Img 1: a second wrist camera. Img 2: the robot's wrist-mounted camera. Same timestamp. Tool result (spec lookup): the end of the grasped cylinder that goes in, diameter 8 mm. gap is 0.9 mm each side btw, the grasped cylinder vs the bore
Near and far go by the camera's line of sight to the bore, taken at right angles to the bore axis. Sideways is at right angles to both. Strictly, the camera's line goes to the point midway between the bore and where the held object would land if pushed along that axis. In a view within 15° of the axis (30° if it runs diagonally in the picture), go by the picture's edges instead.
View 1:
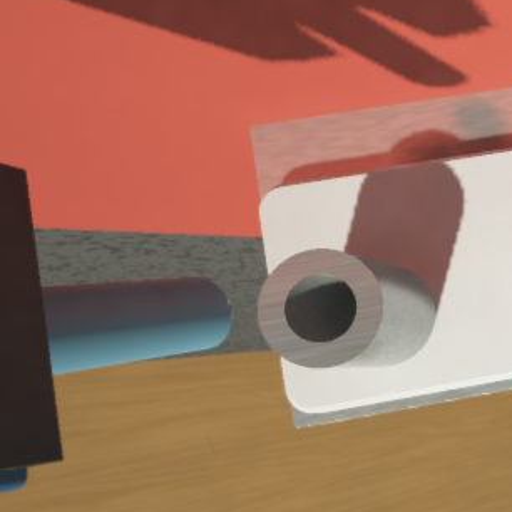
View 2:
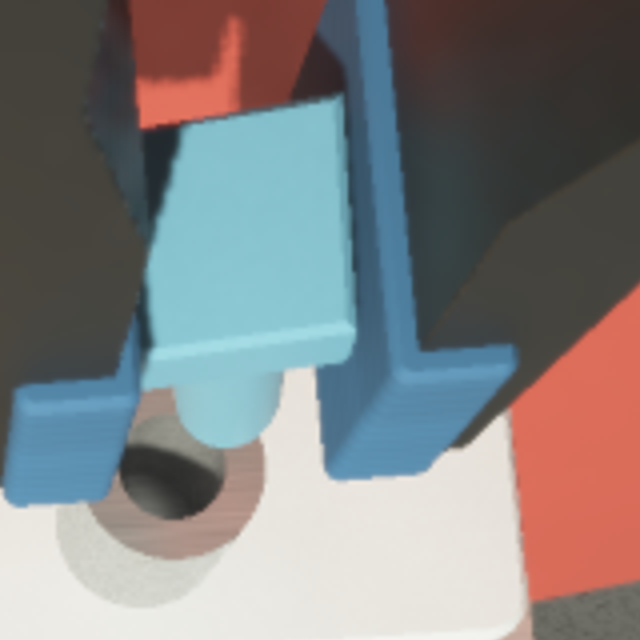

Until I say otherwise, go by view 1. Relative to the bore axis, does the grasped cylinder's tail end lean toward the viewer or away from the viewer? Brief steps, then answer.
If it were straight, the grasped cylinder would be seen about 37° from end-on
It's seen about 49° from end-on
Its tail end leans 49 - 37 = 12° away from the viewer, so its leading end points toward the viewer
Answer: Away

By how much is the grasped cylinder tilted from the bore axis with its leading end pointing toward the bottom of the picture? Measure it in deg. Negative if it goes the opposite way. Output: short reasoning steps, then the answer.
Leading end at (207, 311)
10 mm back along its center line: (105, 324)
If it were straight, that would be at (125, 304)
The difference has a component of 21.3 px toward the bottom of the picture
At about 10.43 px/mm, that's 21.3 / 10.43 = 2.0 mm
Its tail end leans asin(2.0 / 10) = 12° that way, so its leading end points toward the top of the picture
Answer: -12

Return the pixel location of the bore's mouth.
(320, 308)

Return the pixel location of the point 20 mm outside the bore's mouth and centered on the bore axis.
(208, 294)

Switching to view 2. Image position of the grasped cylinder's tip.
(228, 396)

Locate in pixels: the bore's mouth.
(172, 466)

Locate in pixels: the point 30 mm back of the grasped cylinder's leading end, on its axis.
(230, 280)

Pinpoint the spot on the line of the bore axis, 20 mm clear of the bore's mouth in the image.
(224, 374)

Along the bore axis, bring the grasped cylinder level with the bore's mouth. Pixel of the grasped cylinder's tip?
(174, 488)

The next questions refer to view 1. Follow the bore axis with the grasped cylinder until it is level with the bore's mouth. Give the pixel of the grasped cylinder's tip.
(322, 322)

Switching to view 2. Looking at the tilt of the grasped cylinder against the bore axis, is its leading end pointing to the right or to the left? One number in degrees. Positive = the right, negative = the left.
7

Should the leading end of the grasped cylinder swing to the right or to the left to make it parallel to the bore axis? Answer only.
Left
